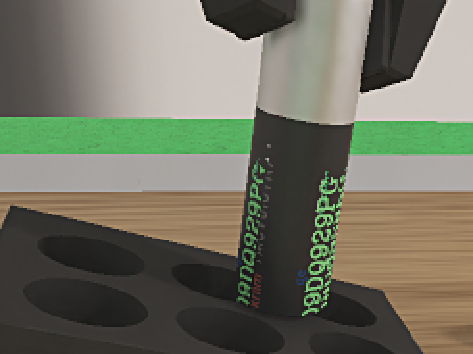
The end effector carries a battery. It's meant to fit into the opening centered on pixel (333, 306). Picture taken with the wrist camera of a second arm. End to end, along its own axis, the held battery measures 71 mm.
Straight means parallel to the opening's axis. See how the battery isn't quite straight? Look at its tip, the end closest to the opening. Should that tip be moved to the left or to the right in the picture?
Left
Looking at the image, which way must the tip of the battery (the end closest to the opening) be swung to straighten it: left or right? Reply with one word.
left
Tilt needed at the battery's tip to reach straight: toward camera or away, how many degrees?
Toward, 4°
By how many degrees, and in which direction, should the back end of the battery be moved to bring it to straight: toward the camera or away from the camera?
4°, away from the camera
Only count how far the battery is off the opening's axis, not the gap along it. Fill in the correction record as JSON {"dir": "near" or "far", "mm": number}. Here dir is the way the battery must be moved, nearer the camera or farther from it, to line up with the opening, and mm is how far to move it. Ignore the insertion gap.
{"dir": "far", "mm": 11}
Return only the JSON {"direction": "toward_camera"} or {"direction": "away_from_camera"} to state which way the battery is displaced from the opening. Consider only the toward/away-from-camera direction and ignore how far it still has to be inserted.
{"direction": "toward_camera"}
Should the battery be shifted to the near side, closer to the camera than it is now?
No
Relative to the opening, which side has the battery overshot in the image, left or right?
Left
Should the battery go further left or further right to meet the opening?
right
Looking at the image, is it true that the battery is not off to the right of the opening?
Yes
